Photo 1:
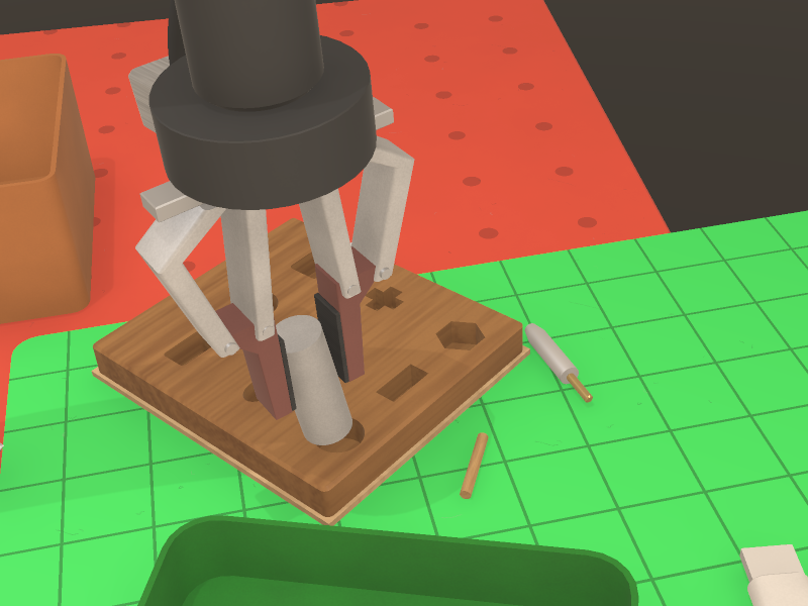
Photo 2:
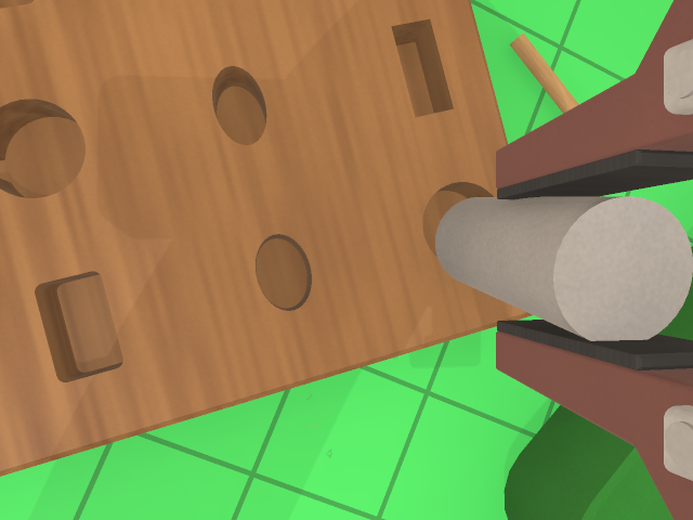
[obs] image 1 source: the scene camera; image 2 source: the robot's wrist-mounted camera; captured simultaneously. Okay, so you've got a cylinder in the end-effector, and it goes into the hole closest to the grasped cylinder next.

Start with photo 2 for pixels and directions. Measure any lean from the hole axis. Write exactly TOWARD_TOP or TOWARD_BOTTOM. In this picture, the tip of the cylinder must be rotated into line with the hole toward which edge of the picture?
TOWARD_BOTTOM
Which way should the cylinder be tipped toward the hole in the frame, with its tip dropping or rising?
dropping
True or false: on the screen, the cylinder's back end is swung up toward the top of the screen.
False
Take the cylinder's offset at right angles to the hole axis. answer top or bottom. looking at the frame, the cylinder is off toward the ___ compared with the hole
bottom
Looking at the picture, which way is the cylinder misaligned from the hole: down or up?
Down
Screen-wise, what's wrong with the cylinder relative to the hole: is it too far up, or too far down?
It's too far down on the screen.
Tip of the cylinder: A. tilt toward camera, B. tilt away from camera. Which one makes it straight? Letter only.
A
